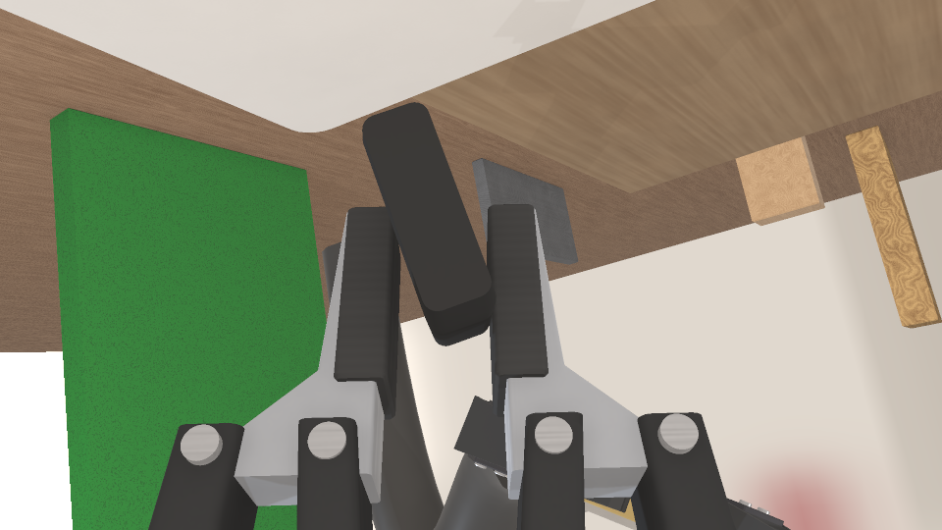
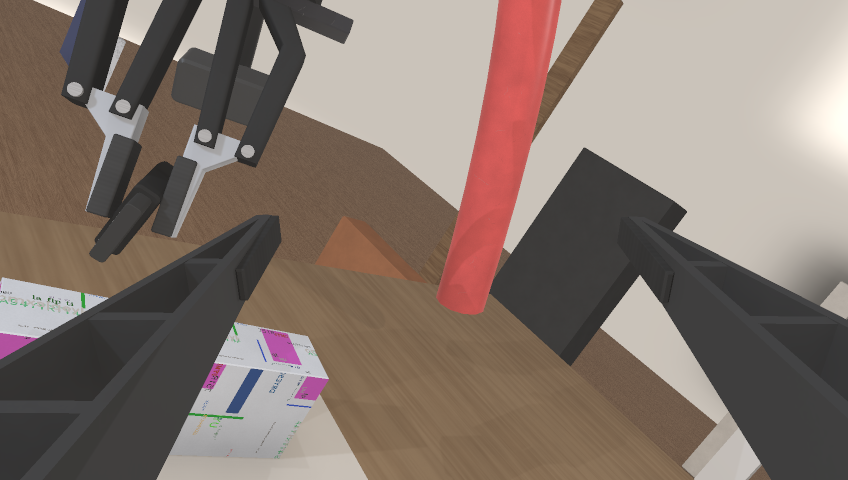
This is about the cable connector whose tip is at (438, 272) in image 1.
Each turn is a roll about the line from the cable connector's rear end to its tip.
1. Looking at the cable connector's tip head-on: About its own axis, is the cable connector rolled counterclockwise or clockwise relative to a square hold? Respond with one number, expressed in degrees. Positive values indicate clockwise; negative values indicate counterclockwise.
19

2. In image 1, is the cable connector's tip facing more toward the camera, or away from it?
Away

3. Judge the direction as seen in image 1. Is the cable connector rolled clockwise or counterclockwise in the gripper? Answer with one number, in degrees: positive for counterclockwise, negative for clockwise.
19

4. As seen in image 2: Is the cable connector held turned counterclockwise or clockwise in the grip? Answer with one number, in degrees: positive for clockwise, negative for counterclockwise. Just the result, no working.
19

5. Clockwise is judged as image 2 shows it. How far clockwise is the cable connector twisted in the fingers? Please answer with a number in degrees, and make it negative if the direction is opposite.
19
